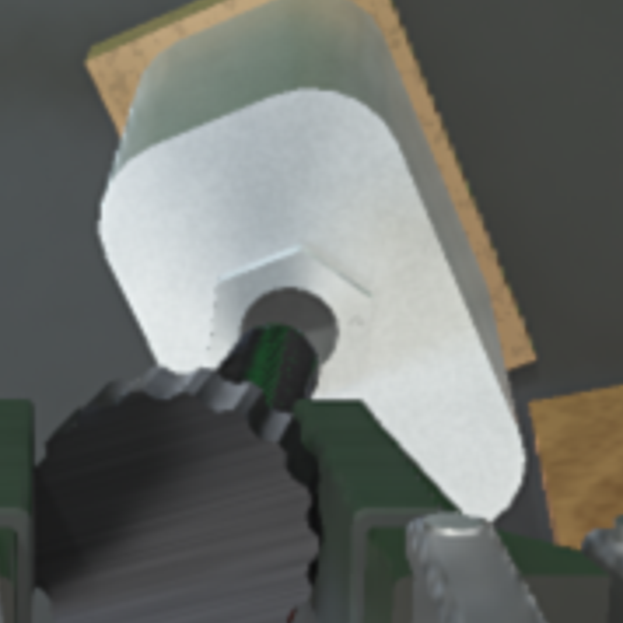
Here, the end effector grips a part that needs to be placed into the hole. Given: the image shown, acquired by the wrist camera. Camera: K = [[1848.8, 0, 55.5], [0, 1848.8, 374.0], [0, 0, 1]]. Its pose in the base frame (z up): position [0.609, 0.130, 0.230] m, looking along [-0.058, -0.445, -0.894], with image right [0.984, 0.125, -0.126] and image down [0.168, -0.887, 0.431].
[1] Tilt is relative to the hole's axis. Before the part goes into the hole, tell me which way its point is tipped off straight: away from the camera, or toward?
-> Away

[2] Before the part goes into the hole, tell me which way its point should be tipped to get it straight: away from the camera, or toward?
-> Toward

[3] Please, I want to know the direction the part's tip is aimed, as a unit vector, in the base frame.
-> [0.17, -0.17, -0.97]

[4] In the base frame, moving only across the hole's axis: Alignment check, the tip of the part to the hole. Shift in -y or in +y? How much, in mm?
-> 3.8 mm +y

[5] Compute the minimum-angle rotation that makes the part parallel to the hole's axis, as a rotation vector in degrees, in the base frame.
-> [10, 10, 0]

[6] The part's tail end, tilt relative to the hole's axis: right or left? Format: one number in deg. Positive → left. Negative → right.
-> +8

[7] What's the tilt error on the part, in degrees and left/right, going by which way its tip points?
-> 8° right

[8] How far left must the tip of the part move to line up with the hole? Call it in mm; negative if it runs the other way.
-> -1.6

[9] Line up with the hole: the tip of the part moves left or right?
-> Right

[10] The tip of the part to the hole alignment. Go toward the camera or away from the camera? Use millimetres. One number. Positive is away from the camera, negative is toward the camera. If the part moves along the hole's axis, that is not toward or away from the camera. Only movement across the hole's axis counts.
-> -3.6

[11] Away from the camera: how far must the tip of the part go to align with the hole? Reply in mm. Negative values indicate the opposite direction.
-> -3.6

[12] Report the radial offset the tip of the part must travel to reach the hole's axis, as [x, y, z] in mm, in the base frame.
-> [1.0, 3.8, 0.0]
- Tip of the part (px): [275, 366]
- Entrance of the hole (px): [289, 332]
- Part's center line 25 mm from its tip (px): [242, 418]
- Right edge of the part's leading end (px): [320, 369]
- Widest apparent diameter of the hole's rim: 99 px
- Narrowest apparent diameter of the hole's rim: 89 px
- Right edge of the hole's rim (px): [338, 334]
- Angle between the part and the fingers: 16°
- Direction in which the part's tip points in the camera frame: [0.27, -0.24, 0.93]
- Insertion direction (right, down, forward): [0.13, -0.43, 0.89]
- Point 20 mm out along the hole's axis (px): [287, 401]
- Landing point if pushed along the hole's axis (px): [276, 357]
